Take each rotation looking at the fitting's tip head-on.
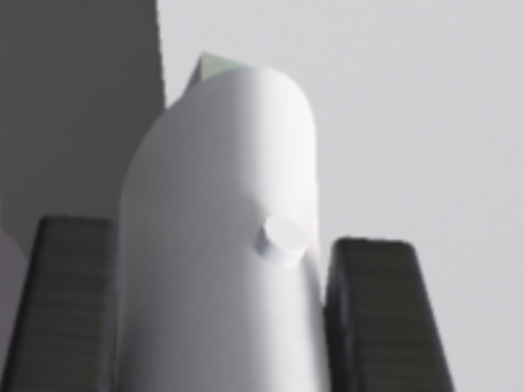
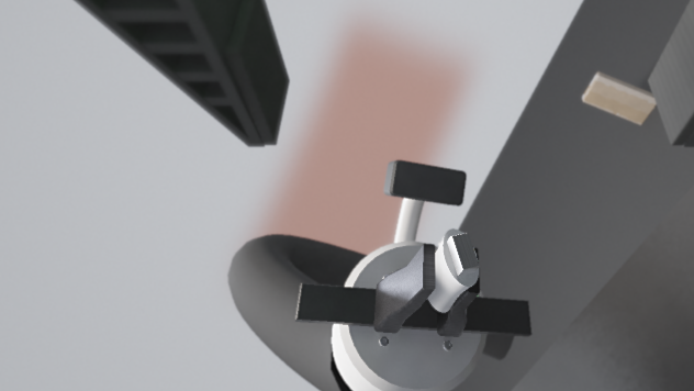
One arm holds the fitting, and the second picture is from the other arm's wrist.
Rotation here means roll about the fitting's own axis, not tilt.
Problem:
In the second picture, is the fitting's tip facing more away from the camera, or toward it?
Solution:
toward

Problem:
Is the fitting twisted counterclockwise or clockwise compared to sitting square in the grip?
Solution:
counterclockwise

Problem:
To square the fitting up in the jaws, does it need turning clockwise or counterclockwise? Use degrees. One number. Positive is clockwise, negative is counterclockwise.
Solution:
17
